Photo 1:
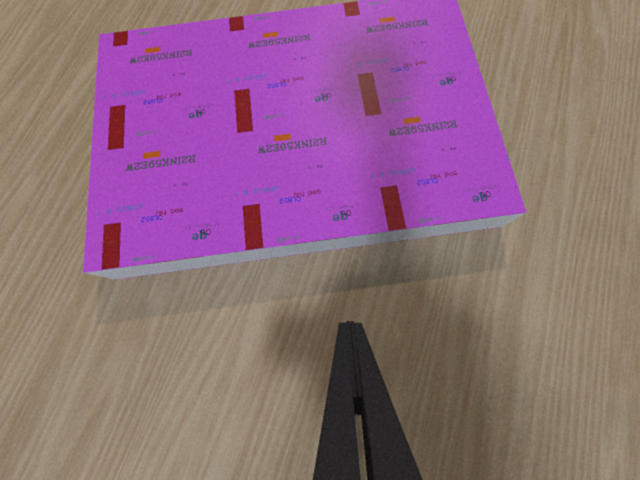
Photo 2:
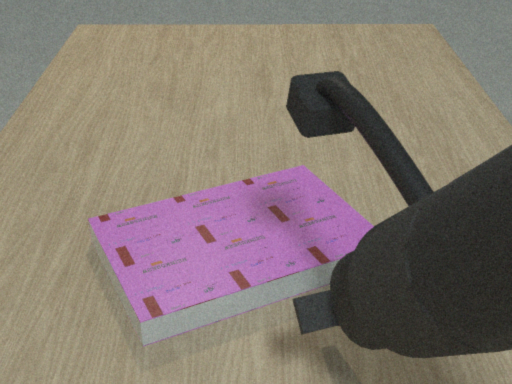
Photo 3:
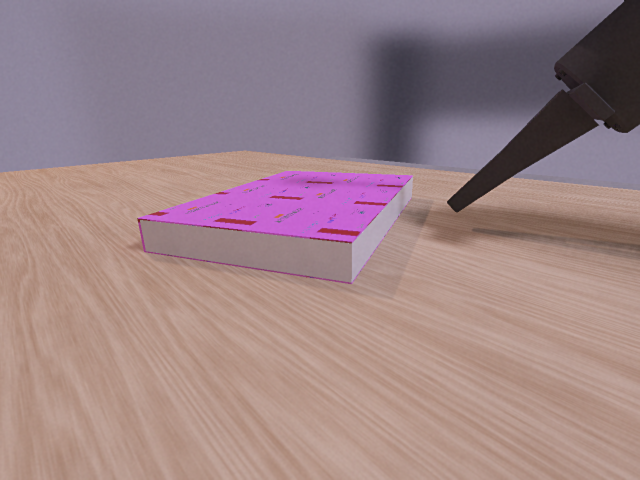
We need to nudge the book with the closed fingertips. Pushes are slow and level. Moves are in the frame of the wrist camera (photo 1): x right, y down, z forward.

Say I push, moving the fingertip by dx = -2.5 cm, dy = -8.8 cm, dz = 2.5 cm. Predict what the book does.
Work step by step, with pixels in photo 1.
The push goes from [349, 329] to [300, 158].
In photo 1, it goes mostly up.
The center of mass is at [292, 127]. Projected to the push's height, it's at [291, 122].
The push's line passes through the center of mass.
Pushing up, through the center of mass, slides it with almost no turn.
Answer: It slides along with almost no turn.
